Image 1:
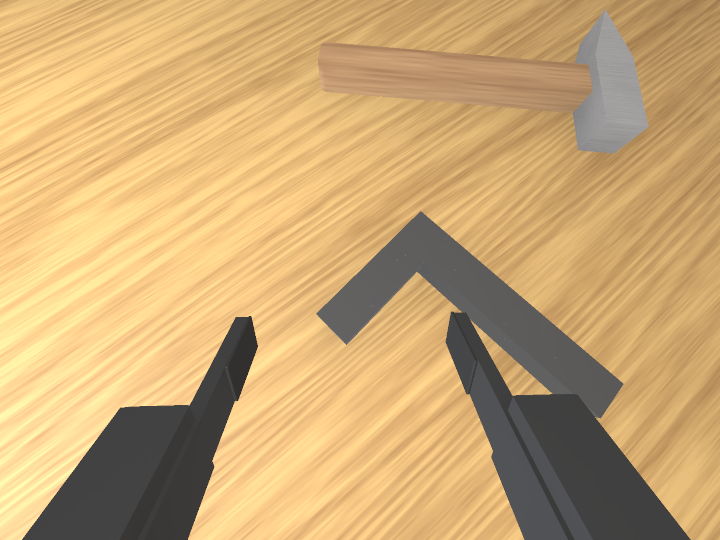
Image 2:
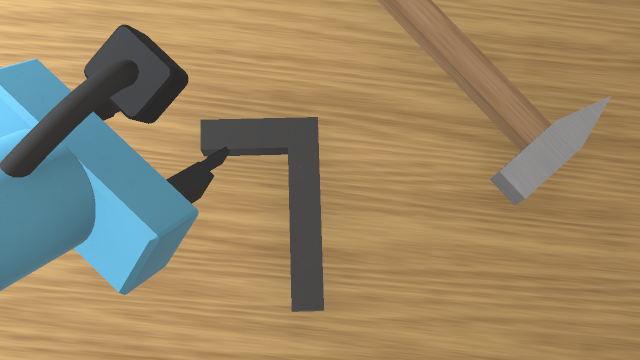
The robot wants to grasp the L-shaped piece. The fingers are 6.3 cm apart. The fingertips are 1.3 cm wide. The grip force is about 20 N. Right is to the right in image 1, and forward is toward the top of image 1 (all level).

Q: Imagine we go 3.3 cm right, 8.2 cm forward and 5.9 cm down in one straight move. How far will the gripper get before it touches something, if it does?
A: All the way
